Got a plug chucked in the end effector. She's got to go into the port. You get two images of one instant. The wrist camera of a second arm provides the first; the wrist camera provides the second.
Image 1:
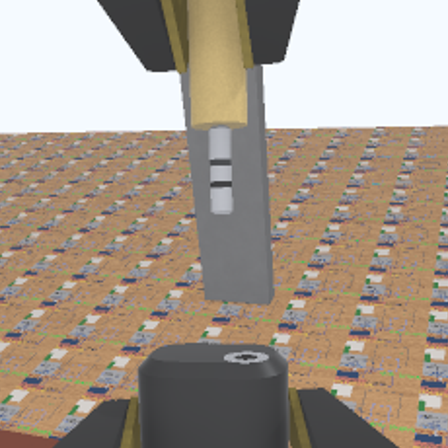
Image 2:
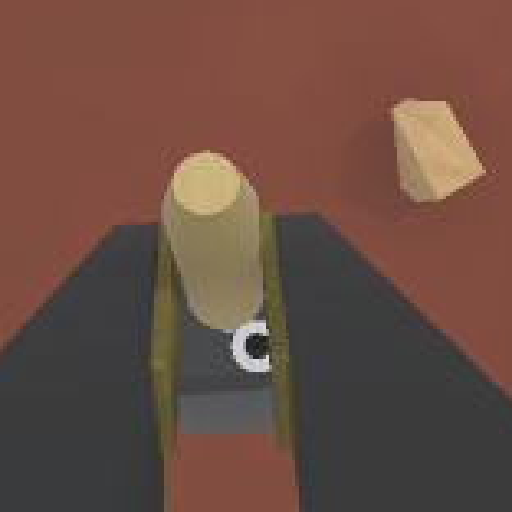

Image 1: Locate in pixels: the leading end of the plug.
(222, 214)
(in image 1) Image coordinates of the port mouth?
(246, 357)
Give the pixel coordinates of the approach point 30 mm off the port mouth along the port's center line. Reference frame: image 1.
(242, 177)
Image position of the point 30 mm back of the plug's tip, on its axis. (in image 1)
(216, 21)
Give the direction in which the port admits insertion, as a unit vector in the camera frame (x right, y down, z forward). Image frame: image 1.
[0.03, 0.99, 0.17]
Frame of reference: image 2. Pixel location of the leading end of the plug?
(230, 320)
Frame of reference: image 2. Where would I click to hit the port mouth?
(257, 346)
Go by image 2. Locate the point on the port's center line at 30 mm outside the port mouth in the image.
(255, 301)
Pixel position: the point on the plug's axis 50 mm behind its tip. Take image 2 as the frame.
(206, 185)
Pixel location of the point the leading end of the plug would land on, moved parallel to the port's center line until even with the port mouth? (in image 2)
(235, 354)
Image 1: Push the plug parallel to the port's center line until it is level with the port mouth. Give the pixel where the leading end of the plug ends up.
(225, 358)
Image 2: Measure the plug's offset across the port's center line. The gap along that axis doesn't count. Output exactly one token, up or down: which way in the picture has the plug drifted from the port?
down
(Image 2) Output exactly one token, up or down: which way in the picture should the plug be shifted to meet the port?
up
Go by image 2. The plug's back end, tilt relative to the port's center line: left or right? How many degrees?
left, 1°
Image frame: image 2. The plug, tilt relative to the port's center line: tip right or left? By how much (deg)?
right, 1°
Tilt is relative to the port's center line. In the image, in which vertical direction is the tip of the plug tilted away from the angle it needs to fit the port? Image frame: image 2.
Down
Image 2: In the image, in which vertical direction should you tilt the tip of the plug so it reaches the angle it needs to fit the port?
Up
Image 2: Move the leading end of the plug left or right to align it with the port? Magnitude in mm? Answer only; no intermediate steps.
right, 3 mm
